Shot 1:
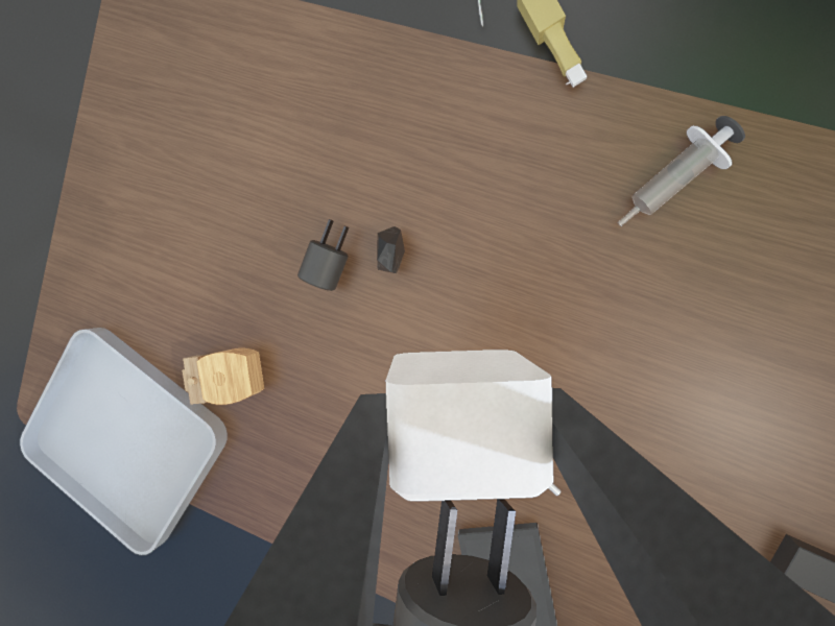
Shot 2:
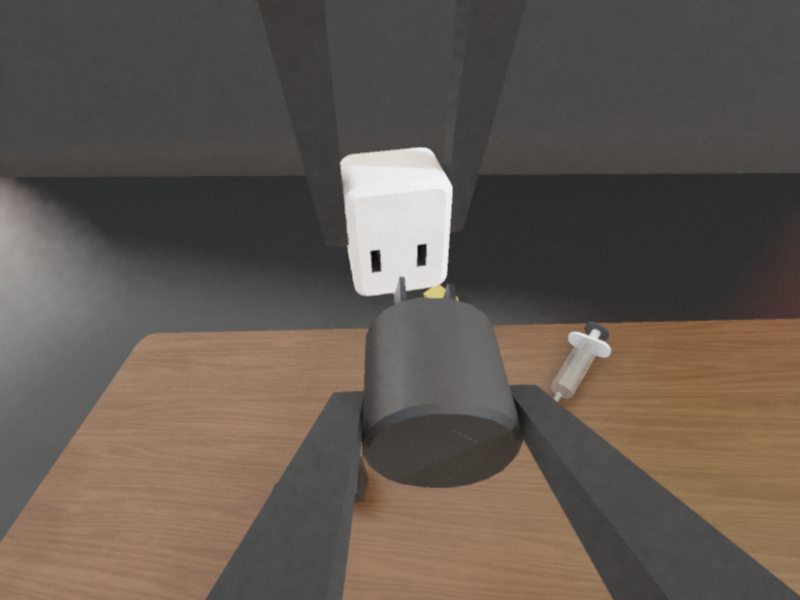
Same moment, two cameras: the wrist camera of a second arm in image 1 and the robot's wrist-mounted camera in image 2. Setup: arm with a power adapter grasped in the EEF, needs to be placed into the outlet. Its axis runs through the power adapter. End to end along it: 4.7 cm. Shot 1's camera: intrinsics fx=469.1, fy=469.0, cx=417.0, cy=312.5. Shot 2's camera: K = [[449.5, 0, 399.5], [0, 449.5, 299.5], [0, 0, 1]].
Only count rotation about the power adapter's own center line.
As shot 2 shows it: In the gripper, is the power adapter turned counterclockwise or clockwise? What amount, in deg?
clockwise, 13°

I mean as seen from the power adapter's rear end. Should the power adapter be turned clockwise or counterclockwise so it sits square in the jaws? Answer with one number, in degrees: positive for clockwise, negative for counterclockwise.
-13

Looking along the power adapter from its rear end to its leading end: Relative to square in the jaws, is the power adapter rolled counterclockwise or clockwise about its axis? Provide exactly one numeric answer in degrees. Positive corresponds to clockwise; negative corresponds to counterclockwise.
13
